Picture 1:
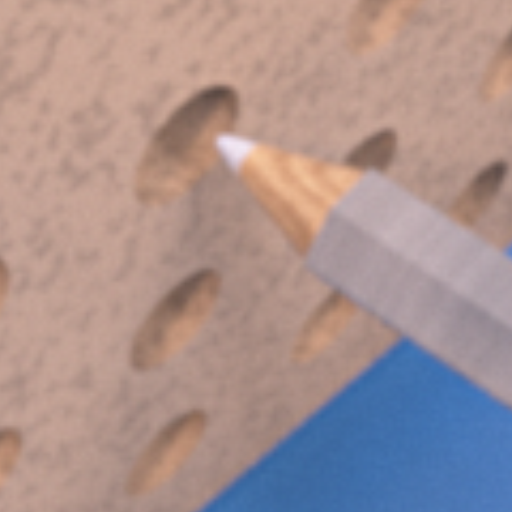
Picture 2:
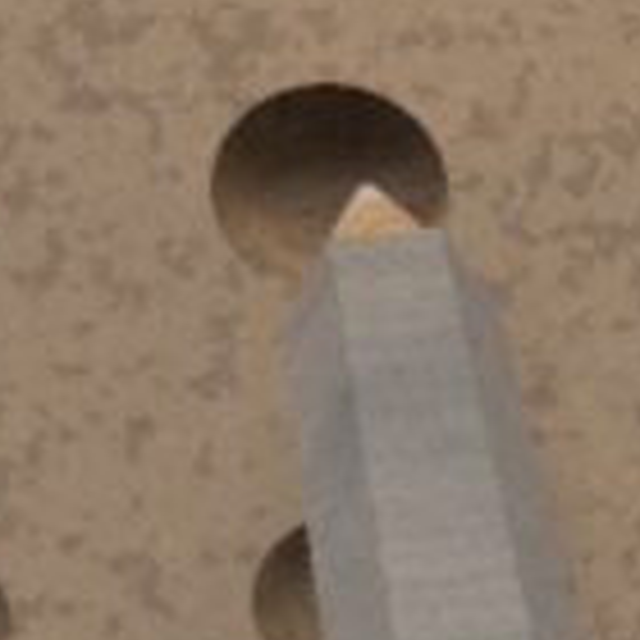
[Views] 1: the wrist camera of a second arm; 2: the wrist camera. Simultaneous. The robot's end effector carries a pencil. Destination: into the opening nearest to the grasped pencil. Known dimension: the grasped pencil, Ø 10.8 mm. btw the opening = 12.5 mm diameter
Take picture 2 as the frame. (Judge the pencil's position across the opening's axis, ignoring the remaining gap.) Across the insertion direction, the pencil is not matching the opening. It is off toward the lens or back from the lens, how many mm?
Toward the lens, 1 mm.
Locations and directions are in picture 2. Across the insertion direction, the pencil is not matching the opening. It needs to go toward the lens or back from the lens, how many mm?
Back from the lens, 1 mm.
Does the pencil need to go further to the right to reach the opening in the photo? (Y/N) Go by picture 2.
N
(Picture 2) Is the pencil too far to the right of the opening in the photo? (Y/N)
Y
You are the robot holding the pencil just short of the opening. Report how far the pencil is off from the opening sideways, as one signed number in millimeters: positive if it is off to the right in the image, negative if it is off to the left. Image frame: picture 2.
+2 mm
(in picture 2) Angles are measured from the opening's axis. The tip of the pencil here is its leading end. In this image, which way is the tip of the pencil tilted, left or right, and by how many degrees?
Left, 5 degrees
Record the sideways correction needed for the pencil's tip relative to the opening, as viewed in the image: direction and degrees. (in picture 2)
Right, 5°
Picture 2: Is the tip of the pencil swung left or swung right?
It's swung left.
